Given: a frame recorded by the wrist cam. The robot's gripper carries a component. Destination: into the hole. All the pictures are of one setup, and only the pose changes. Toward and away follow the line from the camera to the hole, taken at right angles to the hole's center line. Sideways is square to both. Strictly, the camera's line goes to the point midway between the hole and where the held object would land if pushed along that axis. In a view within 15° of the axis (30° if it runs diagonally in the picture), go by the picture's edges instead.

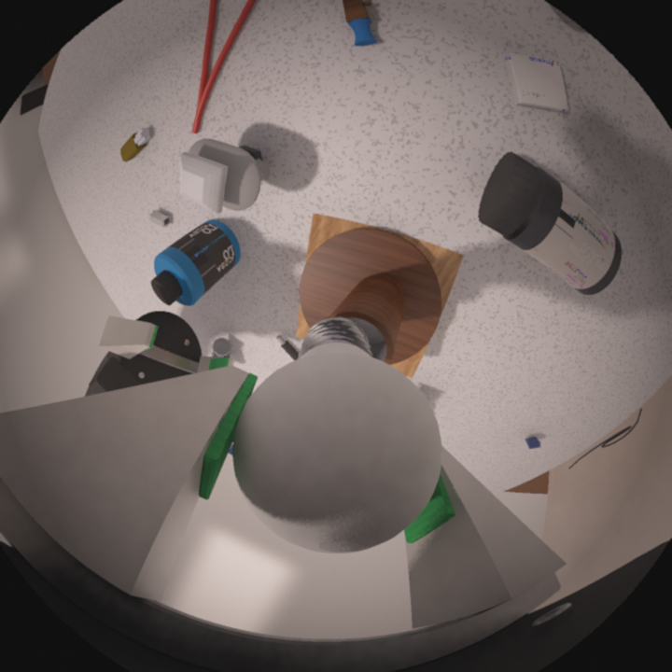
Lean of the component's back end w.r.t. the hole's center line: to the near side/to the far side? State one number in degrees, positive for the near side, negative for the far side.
16
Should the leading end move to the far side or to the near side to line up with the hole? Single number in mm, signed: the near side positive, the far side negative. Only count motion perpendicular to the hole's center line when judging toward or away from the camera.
0
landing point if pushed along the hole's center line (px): [341, 338]
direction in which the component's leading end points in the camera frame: [0.00, -0.36, 0.93]

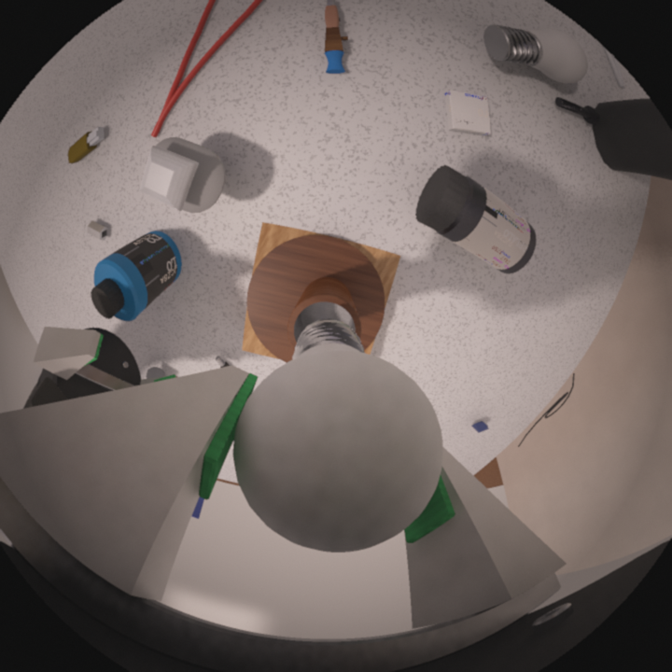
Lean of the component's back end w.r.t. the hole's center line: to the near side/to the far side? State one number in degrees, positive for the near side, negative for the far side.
1
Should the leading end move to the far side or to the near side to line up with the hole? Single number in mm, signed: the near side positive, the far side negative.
3
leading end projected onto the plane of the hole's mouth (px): [328, 338]
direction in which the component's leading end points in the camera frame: [-0.06, -0.33, 0.94]

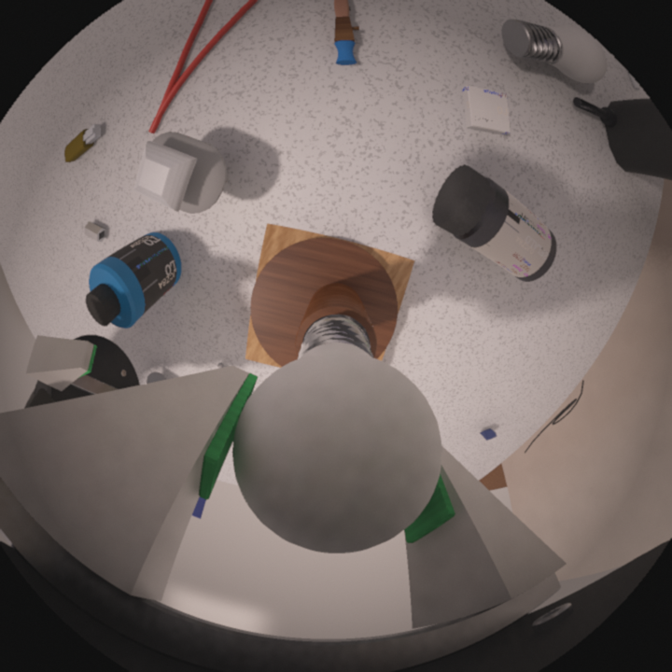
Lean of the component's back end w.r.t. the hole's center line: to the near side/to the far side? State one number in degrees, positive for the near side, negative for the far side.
0
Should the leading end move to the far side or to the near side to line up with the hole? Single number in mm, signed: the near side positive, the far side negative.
0
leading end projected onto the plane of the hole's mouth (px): [335, 346]
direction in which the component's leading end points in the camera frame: [0.00, -0.36, 0.93]

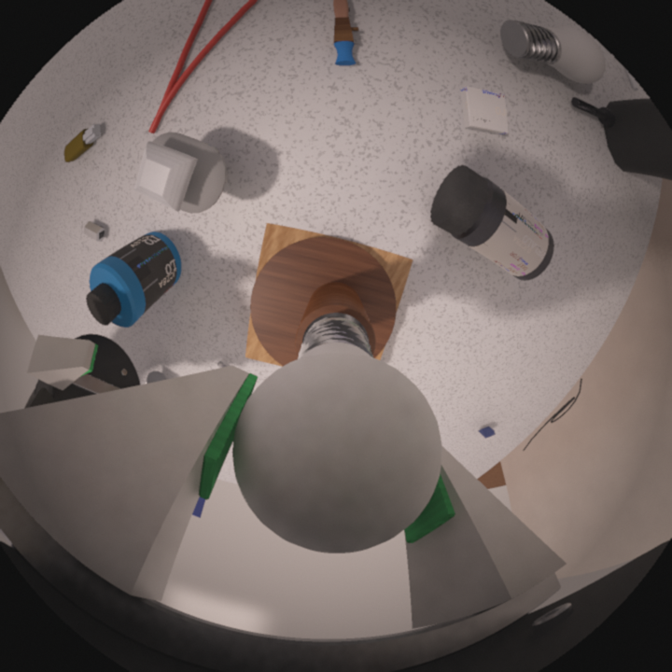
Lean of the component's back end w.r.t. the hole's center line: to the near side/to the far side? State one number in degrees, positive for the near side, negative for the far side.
0
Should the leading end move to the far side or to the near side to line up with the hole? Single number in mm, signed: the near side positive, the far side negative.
0
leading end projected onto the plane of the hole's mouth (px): [335, 345]
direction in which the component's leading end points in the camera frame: [0.00, -0.36, 0.93]

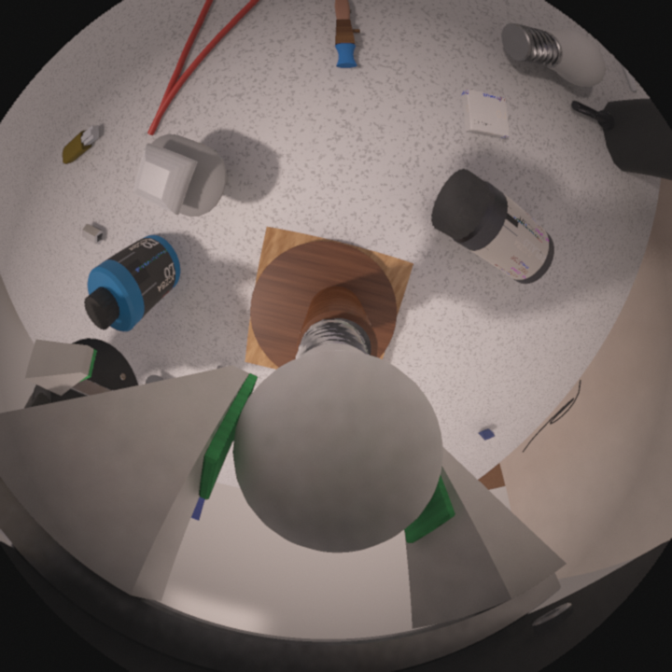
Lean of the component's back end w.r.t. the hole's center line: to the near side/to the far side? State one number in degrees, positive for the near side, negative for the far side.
1
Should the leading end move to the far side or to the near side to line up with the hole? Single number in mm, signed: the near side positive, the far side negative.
-1
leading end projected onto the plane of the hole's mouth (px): [332, 349]
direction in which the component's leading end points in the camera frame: [-0.03, -0.34, 0.94]

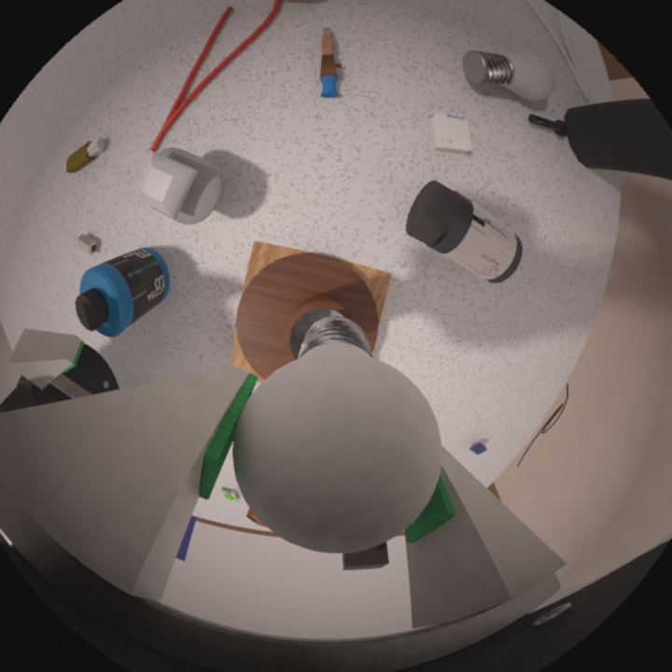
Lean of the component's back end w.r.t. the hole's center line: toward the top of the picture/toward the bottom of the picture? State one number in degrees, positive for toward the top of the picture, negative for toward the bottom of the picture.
-10
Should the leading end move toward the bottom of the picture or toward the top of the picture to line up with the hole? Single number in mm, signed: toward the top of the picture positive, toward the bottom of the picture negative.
1
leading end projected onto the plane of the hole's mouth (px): [334, 344]
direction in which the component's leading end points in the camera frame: [0.00, -0.36, 0.93]

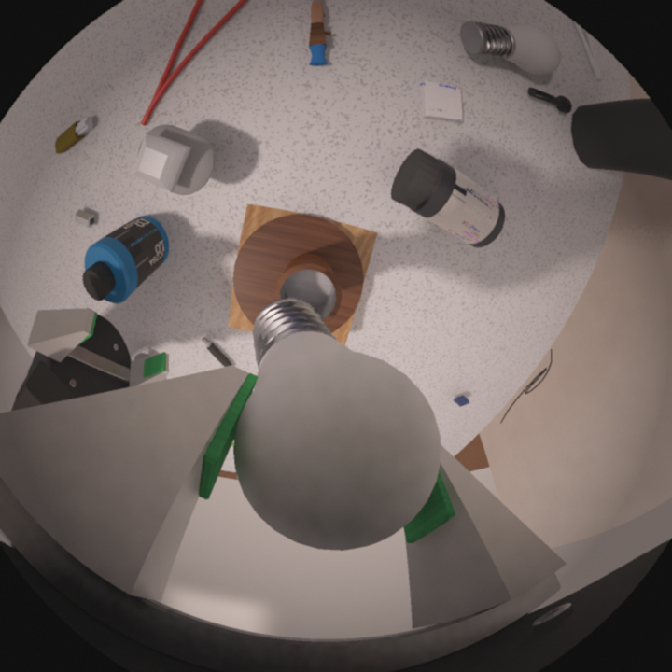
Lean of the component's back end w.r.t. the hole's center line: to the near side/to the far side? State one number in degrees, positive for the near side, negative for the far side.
-4
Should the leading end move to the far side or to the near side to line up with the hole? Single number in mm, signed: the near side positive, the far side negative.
5
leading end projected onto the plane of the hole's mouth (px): [292, 306]
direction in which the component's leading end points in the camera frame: [-0.34, -0.48, 0.81]

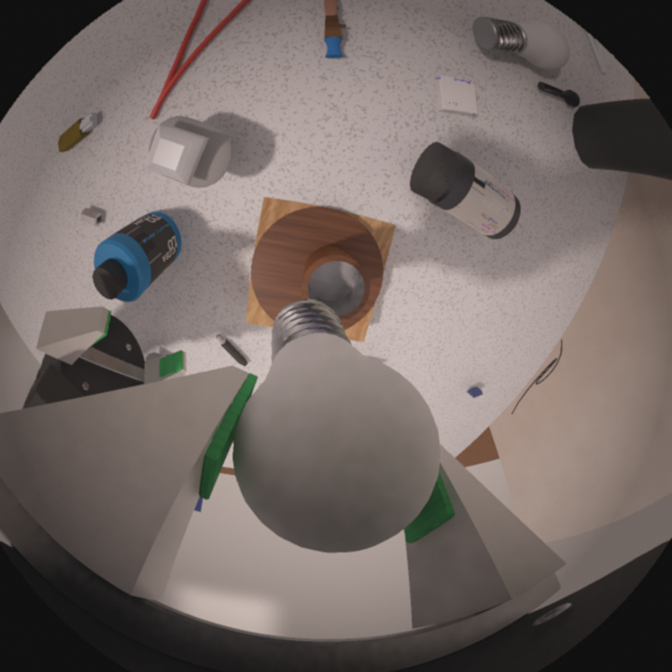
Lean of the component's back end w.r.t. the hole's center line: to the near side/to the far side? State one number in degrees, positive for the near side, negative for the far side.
-6
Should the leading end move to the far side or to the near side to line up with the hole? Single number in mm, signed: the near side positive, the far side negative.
7
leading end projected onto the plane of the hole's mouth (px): [307, 307]
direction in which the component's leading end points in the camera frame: [-0.21, -0.49, 0.85]
